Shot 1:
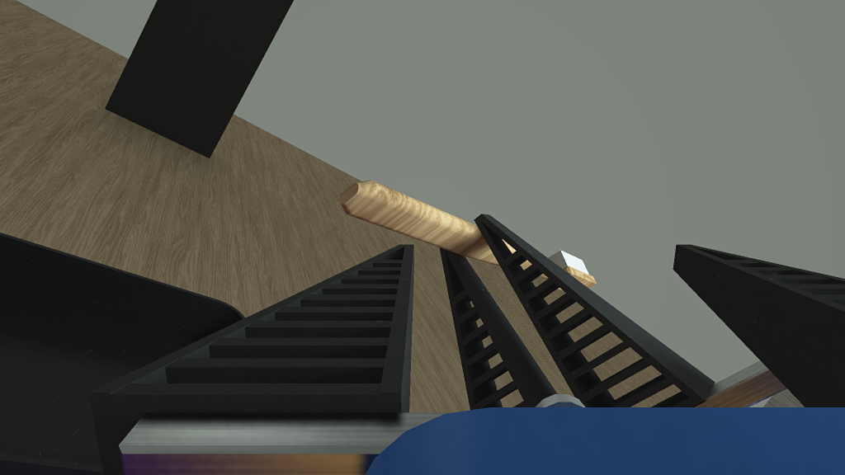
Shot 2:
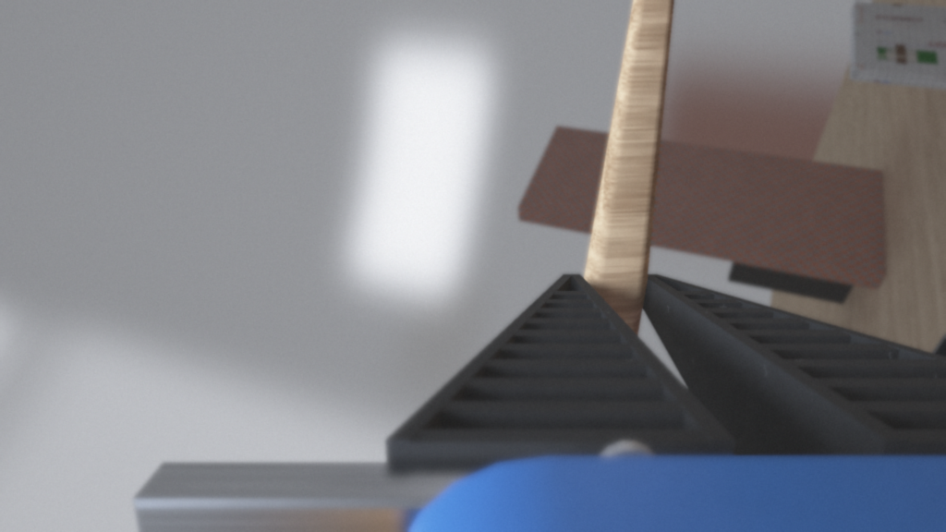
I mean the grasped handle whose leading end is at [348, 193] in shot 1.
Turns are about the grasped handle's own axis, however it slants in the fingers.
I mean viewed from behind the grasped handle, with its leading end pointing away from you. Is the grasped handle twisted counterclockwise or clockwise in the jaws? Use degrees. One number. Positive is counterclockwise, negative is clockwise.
4.9

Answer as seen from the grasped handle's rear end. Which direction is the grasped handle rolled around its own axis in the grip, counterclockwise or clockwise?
Counterclockwise

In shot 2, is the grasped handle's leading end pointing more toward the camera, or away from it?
Away

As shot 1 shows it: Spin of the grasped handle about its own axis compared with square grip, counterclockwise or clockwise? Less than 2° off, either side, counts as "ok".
Clockwise
